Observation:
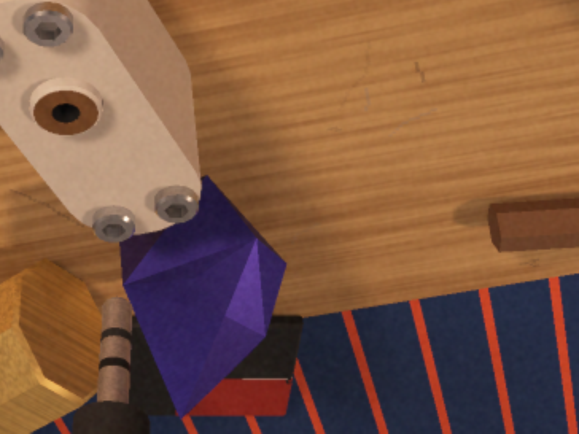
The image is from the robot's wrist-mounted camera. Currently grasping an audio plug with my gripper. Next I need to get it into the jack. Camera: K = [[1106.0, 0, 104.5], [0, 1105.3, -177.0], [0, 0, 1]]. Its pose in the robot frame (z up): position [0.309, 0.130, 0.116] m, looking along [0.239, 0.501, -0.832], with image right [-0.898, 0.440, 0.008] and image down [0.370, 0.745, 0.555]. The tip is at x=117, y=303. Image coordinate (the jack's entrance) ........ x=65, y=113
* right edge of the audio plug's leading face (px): x=128, y=303
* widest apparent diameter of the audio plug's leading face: 21 px
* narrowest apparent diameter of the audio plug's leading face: 12 px
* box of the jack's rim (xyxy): [51, 103, 80, 122]
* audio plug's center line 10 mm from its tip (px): x=113, y=385
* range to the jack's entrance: 15.7 cm
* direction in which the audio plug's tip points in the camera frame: [0.06, -0.55, 0.83]
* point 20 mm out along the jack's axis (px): x=62, y=239
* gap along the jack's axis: 27.1 mm
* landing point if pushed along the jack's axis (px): x=114, y=124
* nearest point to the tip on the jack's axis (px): x=60, y=291

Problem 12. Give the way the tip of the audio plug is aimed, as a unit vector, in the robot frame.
[-0.06, 0.03, -1.00]

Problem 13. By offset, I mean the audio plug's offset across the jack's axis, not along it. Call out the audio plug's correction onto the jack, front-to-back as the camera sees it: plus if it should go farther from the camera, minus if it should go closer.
-2.2 mm

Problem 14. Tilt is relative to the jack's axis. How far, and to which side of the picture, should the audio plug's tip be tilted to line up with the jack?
3.8° to the left

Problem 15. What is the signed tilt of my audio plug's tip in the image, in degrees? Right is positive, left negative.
3.8°

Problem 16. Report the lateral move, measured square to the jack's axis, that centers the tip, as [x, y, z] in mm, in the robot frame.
[5.0, -5.0, 0.0]

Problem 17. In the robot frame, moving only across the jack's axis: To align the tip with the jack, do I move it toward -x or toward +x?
+x

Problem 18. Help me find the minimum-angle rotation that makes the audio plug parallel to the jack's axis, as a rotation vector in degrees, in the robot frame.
[-2, -3, 0]
